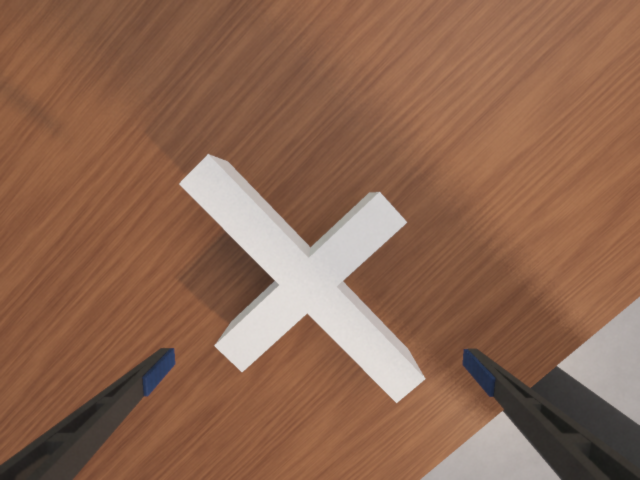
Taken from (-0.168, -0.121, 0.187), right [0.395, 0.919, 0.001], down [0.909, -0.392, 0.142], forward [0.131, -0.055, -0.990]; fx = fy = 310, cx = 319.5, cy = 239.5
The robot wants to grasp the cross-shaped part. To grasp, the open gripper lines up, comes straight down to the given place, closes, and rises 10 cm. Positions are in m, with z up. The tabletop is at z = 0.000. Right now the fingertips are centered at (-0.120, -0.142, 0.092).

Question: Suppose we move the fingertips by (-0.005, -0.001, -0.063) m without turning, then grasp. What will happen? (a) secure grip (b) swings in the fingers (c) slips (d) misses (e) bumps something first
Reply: a
